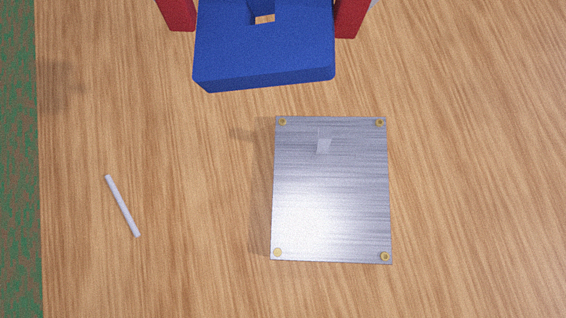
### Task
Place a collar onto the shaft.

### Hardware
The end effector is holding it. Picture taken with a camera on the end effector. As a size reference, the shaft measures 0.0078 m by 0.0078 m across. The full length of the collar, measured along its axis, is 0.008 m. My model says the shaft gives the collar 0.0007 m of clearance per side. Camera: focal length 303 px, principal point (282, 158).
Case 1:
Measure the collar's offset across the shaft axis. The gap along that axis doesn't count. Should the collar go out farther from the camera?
No
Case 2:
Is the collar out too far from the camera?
Yes
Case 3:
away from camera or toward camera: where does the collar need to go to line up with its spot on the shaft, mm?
toward camera, 4 mm
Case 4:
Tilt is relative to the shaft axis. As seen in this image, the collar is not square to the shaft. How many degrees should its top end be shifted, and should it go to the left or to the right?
11.7 degrees, to the right
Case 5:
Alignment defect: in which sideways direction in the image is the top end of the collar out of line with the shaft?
Left
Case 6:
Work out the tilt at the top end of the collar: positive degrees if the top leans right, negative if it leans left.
-11.7°
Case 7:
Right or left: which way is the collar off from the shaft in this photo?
It's off to the left.
